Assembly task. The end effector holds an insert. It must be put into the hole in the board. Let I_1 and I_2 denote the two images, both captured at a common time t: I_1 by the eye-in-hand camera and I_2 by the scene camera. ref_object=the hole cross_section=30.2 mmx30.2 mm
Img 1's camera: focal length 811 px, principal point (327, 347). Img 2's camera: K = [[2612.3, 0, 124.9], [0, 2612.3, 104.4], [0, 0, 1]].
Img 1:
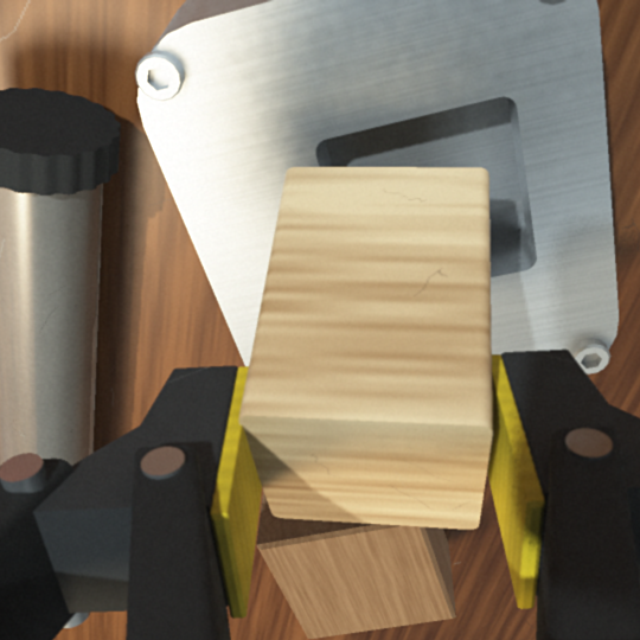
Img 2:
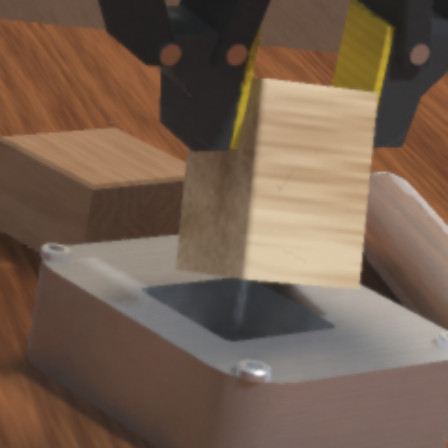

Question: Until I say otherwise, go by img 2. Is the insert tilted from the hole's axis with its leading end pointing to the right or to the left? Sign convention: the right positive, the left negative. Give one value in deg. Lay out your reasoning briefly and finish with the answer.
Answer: Leading end at (266, 279)
30 mm back along its center line: (280, 135)
If it were straight, that would be at (291, 142)
The difference has a component of 11.9 px to the left
At about 4.84 px/mm, that's 11.9 / 4.84 = 2.5 mm
Its rear end leans asin(2.5 / 30) = 5° that way, so its leading end points to the right
Answer: 5
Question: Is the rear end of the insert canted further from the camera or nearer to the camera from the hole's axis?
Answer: further
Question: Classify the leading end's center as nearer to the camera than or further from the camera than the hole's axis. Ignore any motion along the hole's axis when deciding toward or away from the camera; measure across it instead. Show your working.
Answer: Img 2: leading end at (266, 279), hole at (238, 307)
Img 1: leading end at (388, 237), hole at (430, 208)
Let g be the gap along the axis, d the offset away from img 2's camera, and s the offset to the right in img 2
s ≈ 4.7 mm
In img 2 it looks 6.9 mm out along the axis: 0.94 g + 0.33 d = 6.9
In img 1 it looks -6.9 mm across the axis (right is positive): -0.64 d - 0.77 s = -6.9
Solving: g = 5.5 mm, d = 5.1 mm
Answer: further
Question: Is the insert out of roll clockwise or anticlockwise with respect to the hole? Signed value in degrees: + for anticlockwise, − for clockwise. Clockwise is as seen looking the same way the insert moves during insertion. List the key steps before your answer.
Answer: Across its leading end, its midline runs from (207, 274) to (323, 284)
Matched to the hole, that would run from (215, 275) to (315, 283)
So it's rolled about 11° clockwise
Answer: -11
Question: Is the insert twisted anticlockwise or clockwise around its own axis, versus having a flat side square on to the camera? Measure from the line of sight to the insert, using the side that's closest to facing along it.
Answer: anticlockwise
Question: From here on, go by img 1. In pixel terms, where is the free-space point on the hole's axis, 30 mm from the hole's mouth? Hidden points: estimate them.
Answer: (445, 319)
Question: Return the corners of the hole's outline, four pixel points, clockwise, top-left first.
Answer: (312, 142), (515, 93), (538, 268), (359, 303)
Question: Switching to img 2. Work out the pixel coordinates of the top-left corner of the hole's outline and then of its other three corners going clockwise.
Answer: (137, 288), (246, 275), (339, 327), (228, 342)
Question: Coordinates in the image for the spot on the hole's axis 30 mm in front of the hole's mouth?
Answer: (262, 171)
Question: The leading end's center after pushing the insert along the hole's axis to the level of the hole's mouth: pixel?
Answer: (261, 303)
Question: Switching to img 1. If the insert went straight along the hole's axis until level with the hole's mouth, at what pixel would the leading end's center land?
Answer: (387, 220)
